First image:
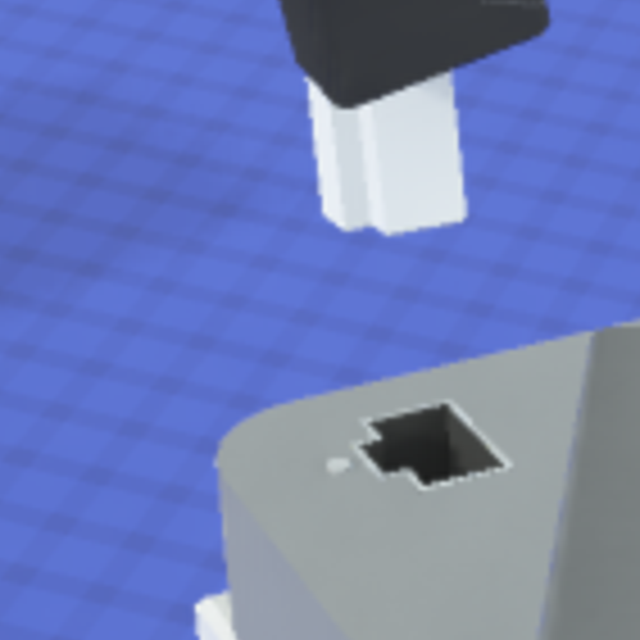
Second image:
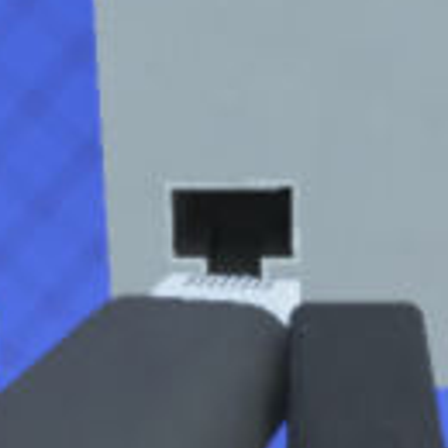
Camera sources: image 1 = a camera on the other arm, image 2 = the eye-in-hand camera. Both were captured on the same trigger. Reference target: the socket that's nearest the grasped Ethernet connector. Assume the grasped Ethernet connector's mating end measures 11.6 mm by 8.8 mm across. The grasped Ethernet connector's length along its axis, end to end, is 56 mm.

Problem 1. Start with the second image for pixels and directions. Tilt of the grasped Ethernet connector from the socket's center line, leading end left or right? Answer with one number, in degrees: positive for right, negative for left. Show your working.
Leading end at (236, 312)
30 mm back along its center line: (136, 425)
If it were straight, that would be at (202, 431)
The difference has a component of 66.4 px left
At about 13.71 px/mm, that's 66.4 / 13.71 = 4.8 mm
Its back end leans asin(4.8 / 30) = 9° that way, so its leading end points right
So: 9
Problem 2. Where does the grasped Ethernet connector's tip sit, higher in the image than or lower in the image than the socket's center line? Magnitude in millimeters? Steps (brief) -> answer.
Leading end at (236, 312), socket at (232, 222)
Gap along the axis ≈ 22.6 mm
Pushed straight in, it lands at (254, 248)
Its miss has a component of 25.5 px down in the image
Scale that way ≈ 9.7 px/mm
Offset = 25.5 / 9.7 = 2.6 mm
So: 2.6 mm lower
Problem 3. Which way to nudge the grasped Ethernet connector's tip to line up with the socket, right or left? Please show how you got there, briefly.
Leading end at (236, 312), socket at (232, 222)
Gap along the axis ≈ 22.6 mm
Pushed straight in, it lands at (254, 248)
Its miss has a component of 21.7 px right
Scale that way ≈ 9.89 px/mm
Offset = 21.7 / 9.89 = 2.2 mm
So: Left
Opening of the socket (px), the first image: (435, 444)
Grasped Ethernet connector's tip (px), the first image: (400, 212)
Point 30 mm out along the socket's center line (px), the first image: (416, 108)
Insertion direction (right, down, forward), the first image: [0.00, 0.87, 0.50]
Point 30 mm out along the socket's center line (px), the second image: (202, 307)
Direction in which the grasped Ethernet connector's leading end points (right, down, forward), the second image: [0.23, -0.34, 0.91]
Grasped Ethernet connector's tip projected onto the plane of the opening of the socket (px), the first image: (415, 462)
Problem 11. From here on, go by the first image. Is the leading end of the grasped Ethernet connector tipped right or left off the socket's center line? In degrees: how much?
3° right
